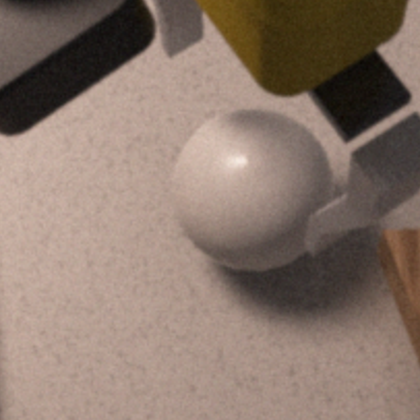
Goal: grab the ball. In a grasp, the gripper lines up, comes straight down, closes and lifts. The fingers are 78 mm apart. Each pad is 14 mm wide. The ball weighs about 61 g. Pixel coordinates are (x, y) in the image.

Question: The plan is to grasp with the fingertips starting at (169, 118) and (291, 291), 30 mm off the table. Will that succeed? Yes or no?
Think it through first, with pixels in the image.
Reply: Way in: clear.
The fingers overlap it by 27 mm from their tips.
Width at the pads: 57 mm
Once gripped, the pads press on it about 10° from head-on.
Weight: about 61 g
Center of mass: (253, 189), 10 mm horizontally from the middle of where it's gripped
The pads can hold that.
Answer: Yes
